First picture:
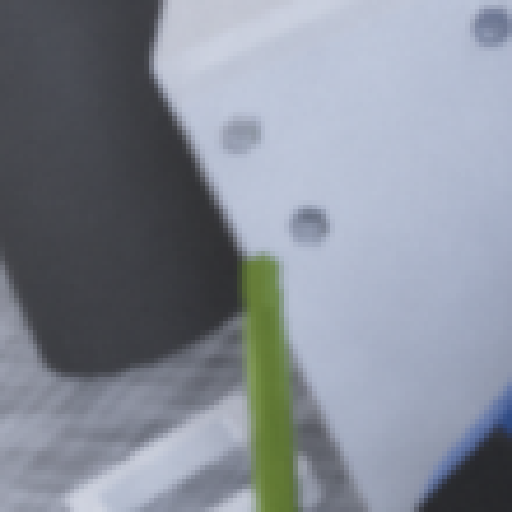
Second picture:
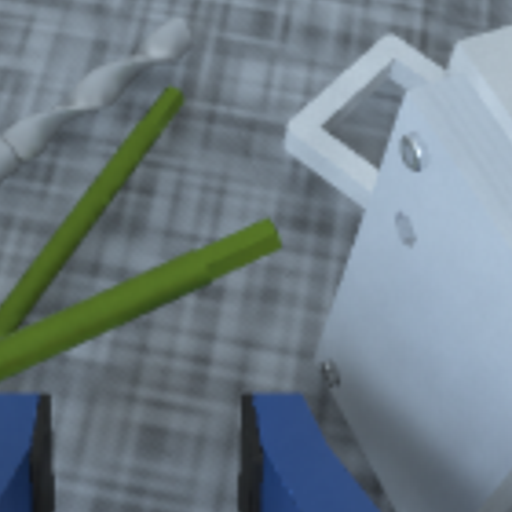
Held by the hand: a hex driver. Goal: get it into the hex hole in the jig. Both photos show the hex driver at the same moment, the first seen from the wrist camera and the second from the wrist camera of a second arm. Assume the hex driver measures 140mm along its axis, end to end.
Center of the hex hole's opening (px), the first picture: [309, 226]
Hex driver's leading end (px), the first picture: [261, 267]
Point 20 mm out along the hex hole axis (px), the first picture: [305, 307]
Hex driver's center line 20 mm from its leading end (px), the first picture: [268, 384]
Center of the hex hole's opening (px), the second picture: [405, 229]
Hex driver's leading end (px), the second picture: [275, 232]
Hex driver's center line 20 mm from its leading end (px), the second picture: [129, 300]
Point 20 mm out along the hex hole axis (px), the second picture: [272, 278]
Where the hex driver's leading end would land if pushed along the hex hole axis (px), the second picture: [403, 186]
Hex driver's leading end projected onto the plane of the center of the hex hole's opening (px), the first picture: [266, 192]
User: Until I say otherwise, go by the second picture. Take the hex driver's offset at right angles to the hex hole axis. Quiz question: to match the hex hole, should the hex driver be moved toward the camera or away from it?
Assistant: Away from it
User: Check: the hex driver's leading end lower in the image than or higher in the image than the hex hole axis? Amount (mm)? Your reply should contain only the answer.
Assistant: Higher, 5.4 mm
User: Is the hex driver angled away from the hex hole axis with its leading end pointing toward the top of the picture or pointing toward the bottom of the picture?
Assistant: Up
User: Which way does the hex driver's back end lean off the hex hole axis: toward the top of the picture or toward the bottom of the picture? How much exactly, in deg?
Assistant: Down, 5.0 deg
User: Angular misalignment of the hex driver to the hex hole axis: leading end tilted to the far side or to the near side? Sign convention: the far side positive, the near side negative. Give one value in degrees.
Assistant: -9.5
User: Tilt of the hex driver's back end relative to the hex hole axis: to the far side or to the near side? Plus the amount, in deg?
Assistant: Far side, 9.5 deg
